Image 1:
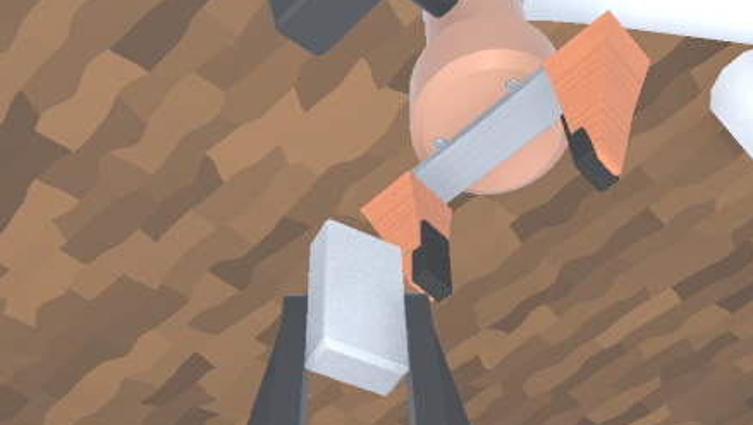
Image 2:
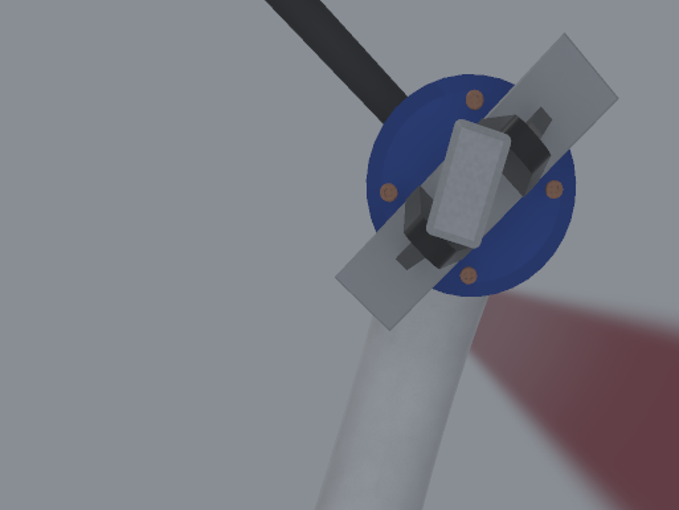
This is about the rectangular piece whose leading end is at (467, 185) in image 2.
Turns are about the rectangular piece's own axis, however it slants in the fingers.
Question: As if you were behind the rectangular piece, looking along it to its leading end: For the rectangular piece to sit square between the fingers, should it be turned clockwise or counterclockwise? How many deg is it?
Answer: Counterclockwise, 28 degrees

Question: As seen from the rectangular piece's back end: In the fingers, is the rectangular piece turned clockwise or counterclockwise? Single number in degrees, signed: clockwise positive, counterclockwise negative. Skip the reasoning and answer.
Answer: +28
